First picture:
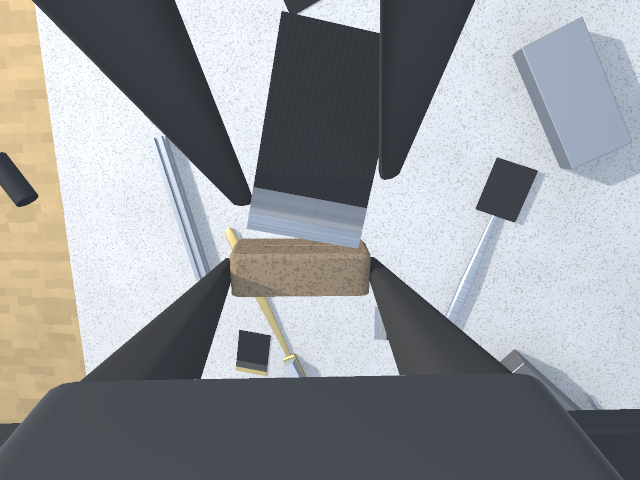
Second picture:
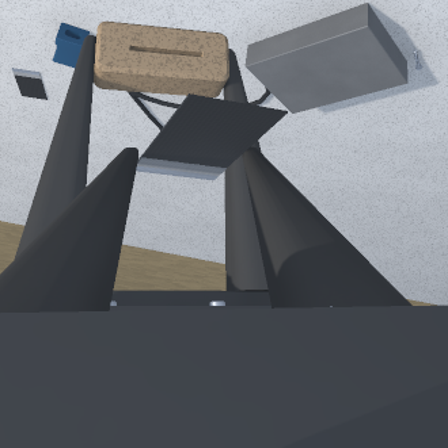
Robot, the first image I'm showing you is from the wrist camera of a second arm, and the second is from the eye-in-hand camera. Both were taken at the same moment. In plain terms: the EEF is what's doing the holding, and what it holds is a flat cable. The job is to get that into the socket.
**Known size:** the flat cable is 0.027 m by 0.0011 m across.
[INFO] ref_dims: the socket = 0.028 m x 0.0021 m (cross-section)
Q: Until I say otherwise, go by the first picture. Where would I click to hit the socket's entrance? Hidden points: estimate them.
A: (302, 246)

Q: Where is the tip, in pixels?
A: (303, 238)

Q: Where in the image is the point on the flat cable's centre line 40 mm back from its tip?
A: (336, 63)

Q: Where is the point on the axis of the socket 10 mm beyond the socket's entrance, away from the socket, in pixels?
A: (302, 220)

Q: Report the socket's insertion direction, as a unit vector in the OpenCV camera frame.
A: [-0.01, 0.95, 0.30]

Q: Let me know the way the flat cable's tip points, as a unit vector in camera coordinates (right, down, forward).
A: [-0.19, 0.96, 0.23]

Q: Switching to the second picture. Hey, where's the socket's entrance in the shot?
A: (166, 50)

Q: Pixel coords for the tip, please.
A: (174, 174)

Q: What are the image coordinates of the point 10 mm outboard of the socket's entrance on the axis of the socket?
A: (170, 37)

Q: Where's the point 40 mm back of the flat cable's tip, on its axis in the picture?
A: (226, 117)

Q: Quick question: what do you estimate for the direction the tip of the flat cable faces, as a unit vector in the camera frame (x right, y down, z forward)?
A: [-0.40, 0.44, 0.81]

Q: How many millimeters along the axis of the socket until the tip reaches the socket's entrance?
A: 20 mm

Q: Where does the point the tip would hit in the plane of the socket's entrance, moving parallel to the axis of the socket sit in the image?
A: (164, 193)

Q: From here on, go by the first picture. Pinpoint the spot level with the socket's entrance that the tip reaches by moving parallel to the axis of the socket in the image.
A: (303, 315)

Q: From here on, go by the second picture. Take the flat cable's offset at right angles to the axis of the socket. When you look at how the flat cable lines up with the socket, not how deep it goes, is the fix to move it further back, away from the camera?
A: Yes

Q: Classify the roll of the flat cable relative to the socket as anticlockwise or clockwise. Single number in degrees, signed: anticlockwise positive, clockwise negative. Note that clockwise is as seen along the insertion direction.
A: 0

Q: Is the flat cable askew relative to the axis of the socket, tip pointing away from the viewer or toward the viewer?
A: Toward

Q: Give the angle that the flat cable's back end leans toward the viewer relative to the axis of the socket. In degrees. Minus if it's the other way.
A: -7

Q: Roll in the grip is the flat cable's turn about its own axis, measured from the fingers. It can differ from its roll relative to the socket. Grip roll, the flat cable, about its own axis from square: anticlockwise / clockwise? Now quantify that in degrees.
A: Anticlockwise, 1 deg
